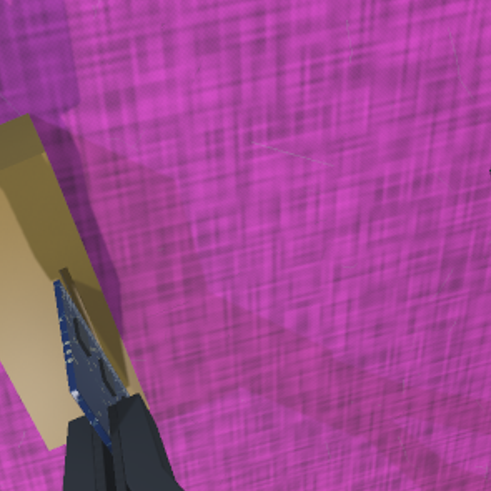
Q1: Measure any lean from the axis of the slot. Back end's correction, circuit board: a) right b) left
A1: a
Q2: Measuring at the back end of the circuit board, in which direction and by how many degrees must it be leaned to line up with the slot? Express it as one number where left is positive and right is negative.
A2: -5°
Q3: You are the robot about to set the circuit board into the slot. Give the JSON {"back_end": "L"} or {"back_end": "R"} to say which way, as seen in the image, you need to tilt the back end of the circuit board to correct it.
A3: {"back_end": "R"}
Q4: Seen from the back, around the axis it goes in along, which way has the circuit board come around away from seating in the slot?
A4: Counterclockwise
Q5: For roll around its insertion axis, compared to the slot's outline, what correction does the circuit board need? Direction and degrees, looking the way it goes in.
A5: Clockwise 6°
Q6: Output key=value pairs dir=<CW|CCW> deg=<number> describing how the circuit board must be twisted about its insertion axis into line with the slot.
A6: dir=CW deg=6
